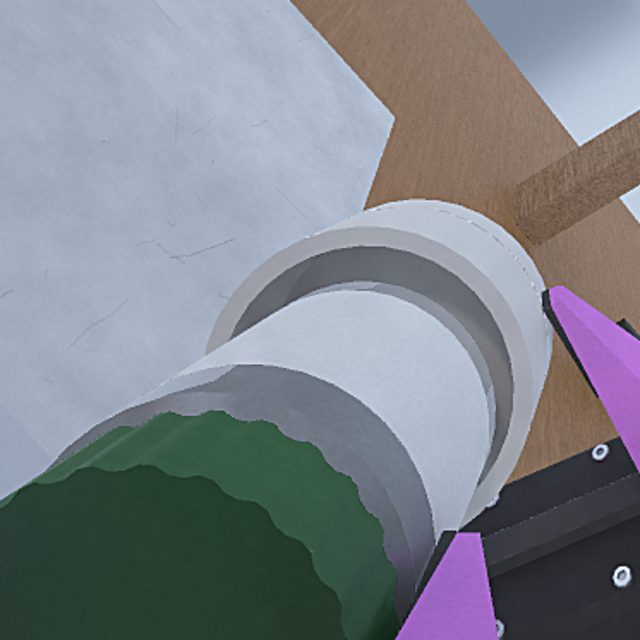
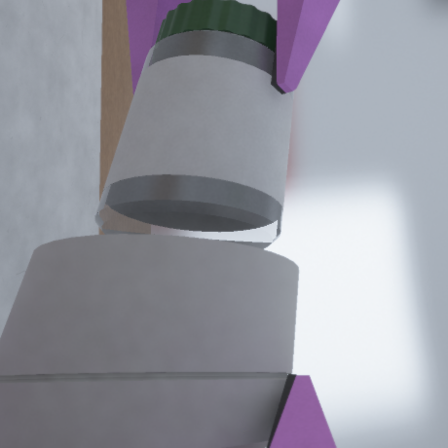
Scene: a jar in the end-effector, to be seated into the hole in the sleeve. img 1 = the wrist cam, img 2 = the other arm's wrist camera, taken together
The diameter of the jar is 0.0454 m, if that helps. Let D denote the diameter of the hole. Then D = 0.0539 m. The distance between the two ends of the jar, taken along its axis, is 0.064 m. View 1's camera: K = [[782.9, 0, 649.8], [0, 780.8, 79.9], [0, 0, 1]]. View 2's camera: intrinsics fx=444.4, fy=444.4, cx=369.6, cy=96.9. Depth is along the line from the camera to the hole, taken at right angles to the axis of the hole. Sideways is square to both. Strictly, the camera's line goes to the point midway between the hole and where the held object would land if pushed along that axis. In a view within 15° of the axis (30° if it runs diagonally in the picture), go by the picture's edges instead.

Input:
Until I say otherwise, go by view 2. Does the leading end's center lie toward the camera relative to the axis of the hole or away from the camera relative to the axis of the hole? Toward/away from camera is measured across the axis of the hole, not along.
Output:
Toward
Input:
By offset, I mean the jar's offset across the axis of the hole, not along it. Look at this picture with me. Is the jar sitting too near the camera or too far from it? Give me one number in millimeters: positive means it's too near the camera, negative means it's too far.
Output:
+2 mm
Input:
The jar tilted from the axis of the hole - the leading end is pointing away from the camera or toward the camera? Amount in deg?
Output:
0 degrees
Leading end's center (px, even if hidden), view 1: [367, 408]
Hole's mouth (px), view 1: [366, 392]
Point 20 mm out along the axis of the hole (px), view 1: [322, 441]
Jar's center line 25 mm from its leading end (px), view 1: [306, 480]
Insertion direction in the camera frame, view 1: [-0.01, 0.01, 1.00]
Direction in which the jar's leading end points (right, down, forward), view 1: [-0.01, 0.01, 1.00]
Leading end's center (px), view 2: [191, 237]
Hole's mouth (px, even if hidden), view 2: [177, 268]
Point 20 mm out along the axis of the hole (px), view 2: [192, 192]
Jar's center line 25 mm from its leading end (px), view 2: [208, 150]
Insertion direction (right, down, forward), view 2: [0.02, 0.84, -0.54]
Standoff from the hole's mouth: 7 mm
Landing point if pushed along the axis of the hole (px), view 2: [185, 267]
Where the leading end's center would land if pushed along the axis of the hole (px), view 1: [381, 391]
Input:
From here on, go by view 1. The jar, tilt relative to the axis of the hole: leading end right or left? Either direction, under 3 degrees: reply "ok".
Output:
ok
